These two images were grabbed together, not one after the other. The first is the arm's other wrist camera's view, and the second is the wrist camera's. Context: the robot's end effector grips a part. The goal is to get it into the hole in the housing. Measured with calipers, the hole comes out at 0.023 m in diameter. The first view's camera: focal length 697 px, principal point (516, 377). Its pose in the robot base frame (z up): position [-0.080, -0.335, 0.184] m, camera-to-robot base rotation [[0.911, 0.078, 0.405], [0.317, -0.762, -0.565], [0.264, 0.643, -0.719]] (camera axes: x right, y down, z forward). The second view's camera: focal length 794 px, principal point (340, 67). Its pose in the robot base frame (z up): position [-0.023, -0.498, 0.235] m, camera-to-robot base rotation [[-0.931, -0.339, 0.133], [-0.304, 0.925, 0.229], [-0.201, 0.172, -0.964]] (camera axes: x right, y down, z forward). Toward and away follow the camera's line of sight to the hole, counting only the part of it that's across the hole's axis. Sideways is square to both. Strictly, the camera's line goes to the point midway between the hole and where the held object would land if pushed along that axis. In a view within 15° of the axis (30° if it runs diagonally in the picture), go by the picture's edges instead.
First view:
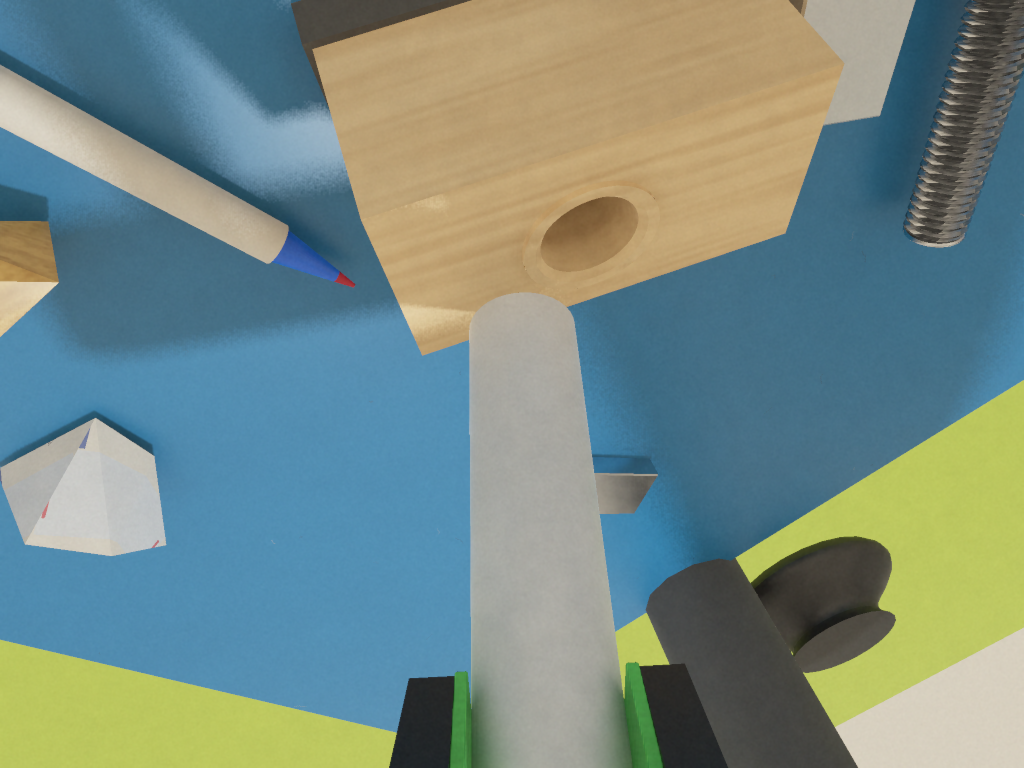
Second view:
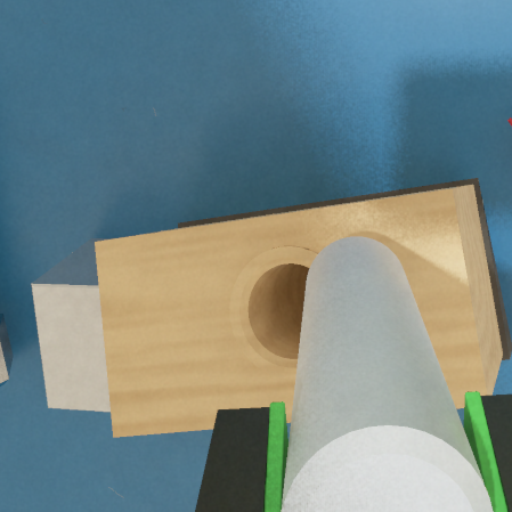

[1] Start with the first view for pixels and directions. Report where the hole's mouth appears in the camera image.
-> (592, 241)
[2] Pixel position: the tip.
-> (521, 323)
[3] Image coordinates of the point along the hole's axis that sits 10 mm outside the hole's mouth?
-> (609, 275)
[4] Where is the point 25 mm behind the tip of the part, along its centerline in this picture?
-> (528, 417)
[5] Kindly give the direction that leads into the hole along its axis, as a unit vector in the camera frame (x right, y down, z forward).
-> [-0.31, -0.82, 0.48]
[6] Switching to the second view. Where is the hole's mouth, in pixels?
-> (289, 312)
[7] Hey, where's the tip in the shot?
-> (356, 284)
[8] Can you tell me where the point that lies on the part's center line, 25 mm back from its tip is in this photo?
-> (360, 318)
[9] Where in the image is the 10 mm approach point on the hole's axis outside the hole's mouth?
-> (275, 319)
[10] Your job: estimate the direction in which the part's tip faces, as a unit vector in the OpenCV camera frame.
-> [-0.01, 0.01, 1.00]
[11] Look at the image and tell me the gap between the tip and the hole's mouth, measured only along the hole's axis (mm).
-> 10.5
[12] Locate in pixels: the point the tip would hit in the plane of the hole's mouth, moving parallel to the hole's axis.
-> (366, 278)
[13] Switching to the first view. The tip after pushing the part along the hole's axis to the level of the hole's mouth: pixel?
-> (506, 286)
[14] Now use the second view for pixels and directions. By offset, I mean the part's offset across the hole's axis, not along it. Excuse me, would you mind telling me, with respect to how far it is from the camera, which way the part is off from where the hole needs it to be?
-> Too near the camera
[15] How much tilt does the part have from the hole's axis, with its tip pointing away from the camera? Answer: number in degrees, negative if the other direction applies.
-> 10
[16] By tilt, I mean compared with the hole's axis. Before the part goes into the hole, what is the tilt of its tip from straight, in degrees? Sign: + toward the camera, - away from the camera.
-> -10°
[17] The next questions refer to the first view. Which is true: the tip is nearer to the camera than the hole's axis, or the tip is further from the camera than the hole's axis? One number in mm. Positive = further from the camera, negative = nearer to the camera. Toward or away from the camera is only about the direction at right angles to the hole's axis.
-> 1.7
